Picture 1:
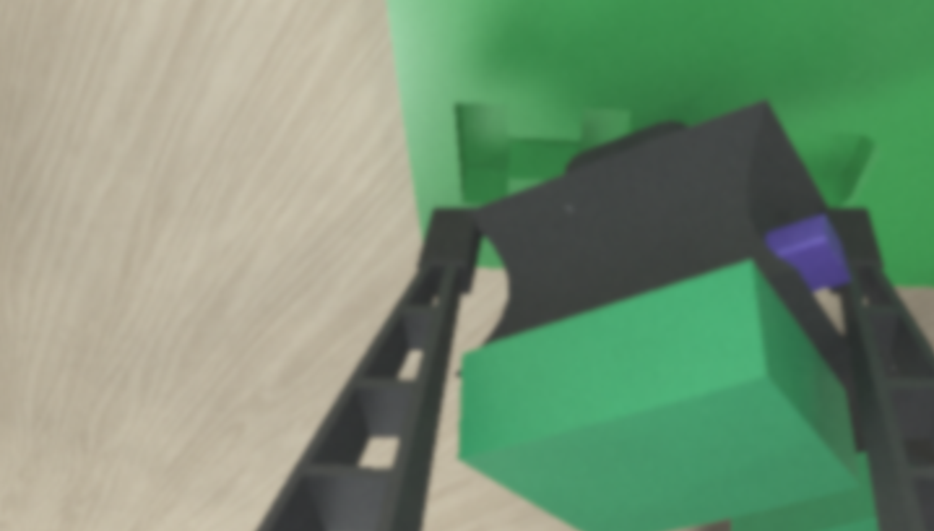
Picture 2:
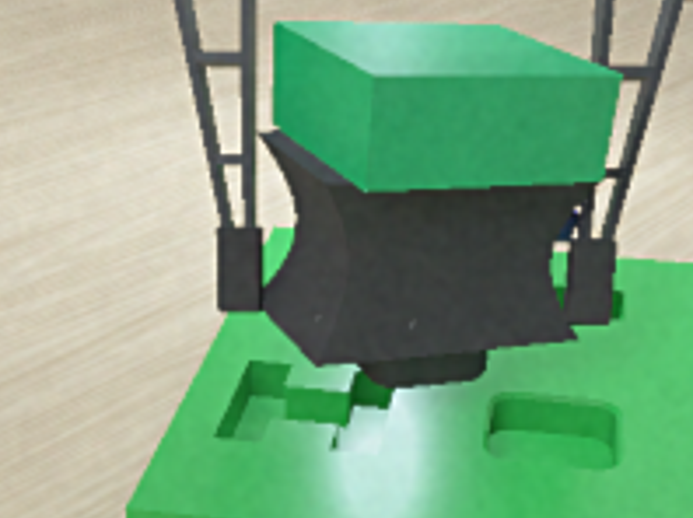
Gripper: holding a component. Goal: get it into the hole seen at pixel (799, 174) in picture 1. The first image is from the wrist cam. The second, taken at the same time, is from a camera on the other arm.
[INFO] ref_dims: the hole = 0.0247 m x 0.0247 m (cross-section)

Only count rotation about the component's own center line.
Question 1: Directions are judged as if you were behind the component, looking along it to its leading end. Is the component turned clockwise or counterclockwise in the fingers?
Counterclockwise
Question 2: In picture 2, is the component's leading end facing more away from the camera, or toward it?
Away
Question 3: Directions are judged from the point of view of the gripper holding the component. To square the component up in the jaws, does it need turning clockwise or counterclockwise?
Clockwise
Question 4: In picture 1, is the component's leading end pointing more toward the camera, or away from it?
Away
